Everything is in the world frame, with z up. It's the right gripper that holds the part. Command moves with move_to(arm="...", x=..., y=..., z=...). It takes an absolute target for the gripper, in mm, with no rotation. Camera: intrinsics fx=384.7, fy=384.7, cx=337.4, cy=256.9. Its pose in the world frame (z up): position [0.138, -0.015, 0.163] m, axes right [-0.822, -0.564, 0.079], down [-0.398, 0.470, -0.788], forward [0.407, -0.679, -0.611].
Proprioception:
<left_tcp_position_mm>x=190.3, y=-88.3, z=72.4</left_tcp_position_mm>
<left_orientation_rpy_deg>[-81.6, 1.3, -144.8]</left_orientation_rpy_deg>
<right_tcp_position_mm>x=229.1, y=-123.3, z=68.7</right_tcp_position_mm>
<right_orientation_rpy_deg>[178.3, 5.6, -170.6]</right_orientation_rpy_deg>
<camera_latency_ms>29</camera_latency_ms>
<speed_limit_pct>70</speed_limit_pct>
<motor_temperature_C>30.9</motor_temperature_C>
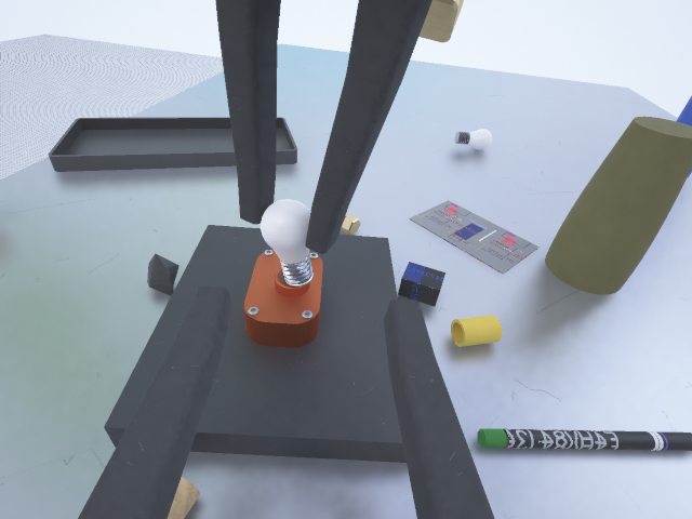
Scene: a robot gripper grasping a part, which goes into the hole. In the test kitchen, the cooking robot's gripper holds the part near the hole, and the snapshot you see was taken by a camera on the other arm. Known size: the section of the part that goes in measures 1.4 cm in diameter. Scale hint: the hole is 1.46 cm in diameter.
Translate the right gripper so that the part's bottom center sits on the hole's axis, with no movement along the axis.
move_to(arm="right", x=234.3, y=-124.4, z=68.7)

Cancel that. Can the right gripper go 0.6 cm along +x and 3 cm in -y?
move_to(arm="right", x=235.1, y=-153.3, z=68.7)

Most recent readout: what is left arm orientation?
[-81.6, 1.3, -144.8]
